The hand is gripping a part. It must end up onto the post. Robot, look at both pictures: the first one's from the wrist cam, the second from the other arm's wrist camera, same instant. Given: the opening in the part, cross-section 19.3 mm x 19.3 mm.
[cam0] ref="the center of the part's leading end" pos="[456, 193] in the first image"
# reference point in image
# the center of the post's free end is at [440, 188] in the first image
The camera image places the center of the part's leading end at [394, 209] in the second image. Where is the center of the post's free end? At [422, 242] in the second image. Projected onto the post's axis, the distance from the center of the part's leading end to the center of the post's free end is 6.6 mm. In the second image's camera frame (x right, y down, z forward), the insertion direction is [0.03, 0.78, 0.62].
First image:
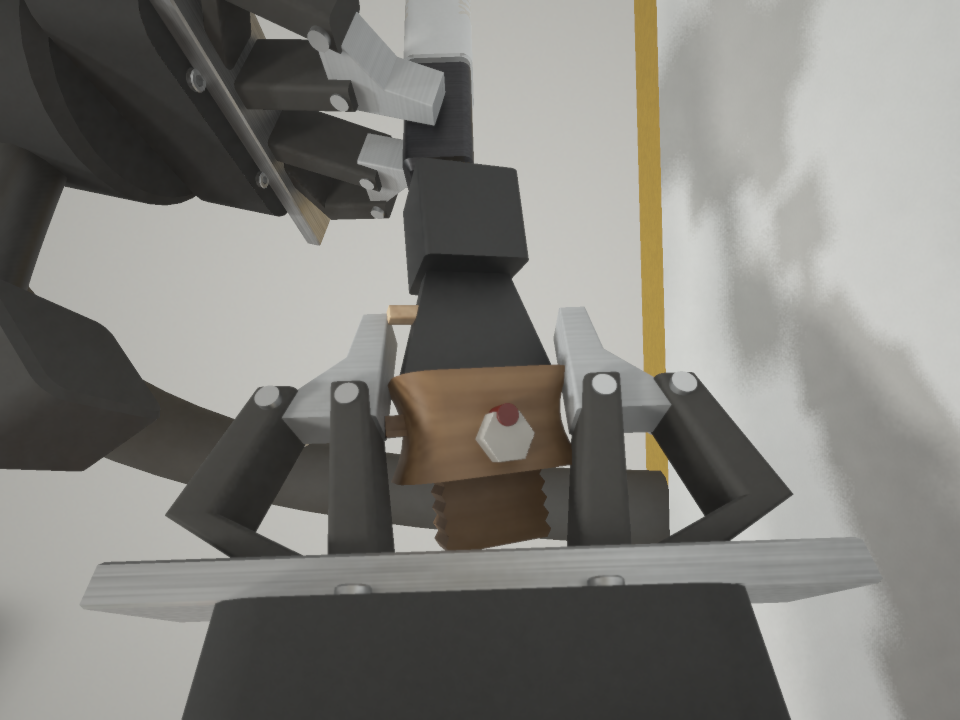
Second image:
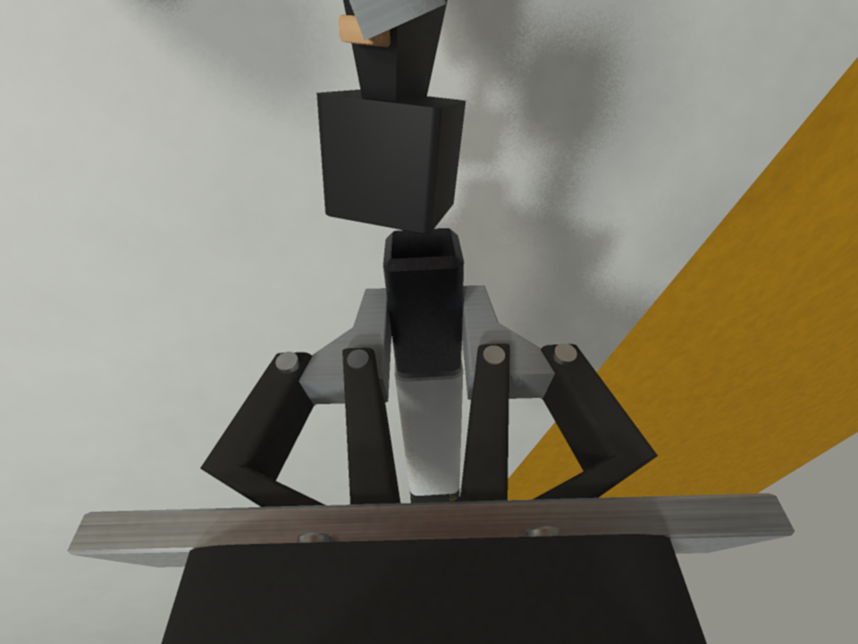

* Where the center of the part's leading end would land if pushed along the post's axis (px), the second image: [396, 235]
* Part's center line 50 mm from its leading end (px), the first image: [477, 390]
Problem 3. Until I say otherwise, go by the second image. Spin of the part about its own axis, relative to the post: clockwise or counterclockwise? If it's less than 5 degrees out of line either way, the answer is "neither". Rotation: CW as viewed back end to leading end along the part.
Clockwise
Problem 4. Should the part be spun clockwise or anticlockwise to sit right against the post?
anticlockwise
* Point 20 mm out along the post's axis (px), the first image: [441, 253]
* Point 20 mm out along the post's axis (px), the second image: [417, 152]
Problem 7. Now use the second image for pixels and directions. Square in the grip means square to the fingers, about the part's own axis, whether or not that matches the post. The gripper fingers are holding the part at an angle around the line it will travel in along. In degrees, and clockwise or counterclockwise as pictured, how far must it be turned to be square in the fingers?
19 degrees, counterclockwise
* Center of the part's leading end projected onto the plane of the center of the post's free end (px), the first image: [456, 171]
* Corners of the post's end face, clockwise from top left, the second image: [392, 230], [450, 227], [455, 255], [390, 259]
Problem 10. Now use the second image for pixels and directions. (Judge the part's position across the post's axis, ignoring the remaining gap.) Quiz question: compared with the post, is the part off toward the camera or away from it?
Away from it
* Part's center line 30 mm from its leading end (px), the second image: [399, 52]
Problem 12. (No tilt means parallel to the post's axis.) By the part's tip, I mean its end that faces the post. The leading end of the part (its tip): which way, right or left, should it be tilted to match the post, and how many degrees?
Right, 7°
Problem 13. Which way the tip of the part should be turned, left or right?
It should be turned to the right.
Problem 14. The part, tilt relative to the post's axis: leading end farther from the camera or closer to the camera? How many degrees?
Closer, 4 degrees
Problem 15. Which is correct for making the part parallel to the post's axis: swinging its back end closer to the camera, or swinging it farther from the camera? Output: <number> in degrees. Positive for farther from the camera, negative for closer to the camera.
-4
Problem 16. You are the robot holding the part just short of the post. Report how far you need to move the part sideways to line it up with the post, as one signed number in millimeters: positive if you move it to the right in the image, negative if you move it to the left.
+6.0 mm
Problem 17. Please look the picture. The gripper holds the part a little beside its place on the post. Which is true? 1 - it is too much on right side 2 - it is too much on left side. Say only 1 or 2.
2
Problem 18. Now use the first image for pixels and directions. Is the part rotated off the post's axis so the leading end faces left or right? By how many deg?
Left, 5 degrees
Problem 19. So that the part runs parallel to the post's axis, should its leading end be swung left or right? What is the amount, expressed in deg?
Right, 5 degrees
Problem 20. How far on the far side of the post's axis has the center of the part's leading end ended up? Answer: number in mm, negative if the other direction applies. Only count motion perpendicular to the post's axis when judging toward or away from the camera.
-6.5
